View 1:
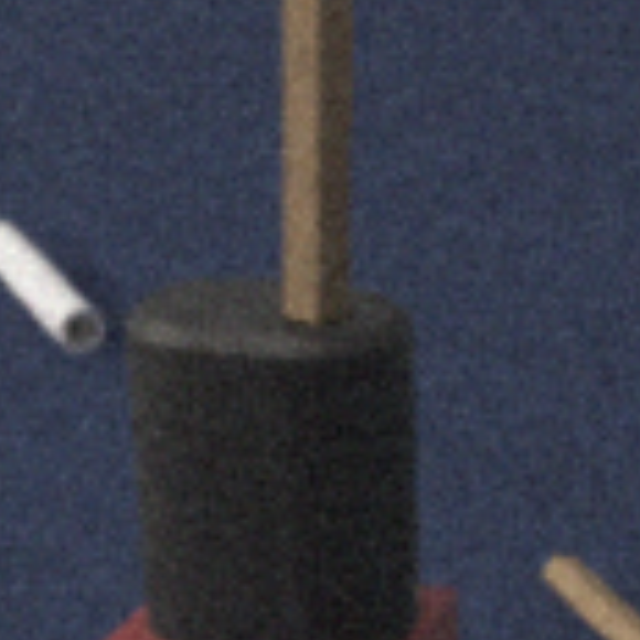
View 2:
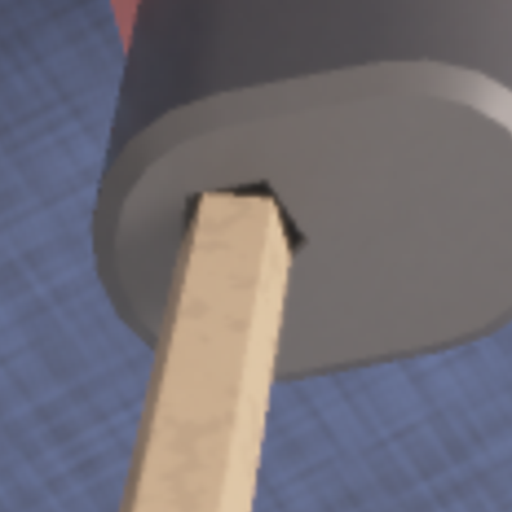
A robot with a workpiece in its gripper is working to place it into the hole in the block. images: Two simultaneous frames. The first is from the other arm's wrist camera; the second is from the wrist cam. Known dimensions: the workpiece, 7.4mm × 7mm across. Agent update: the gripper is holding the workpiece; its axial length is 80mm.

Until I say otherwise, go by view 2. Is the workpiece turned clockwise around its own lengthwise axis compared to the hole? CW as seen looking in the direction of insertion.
Yes
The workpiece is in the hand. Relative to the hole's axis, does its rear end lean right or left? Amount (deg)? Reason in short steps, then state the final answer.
Tip at (235, 237)
30 mm back along its center line: (188, 481)
If it were straight, that would be at (210, 475)
The difference has a component of 21.3 px left
At about 17.58 px/mm, that's 21.3 / 17.58 = 1.2 mm
Its rear end leans asin(1.2 / 30) = 2° that way, so its tip points right
Final answer: Left, 2°
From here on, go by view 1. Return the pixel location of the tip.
(316, 313)
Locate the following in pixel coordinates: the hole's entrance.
(316, 315)
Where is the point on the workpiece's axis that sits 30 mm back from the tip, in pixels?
(318, 54)
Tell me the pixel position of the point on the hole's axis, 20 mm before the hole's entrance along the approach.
(309, 144)
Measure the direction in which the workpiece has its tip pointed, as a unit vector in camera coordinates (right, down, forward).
[-0.08, 0.93, 0.36]
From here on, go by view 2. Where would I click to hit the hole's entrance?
(239, 235)
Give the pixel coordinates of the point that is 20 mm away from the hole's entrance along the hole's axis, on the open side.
(223, 385)
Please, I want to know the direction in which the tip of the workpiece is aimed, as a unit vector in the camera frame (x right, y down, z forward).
[-0.06, -0.40, 0.91]
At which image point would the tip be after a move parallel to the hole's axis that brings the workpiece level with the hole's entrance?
(236, 234)
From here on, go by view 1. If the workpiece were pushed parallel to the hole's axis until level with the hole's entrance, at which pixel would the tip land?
(317, 315)
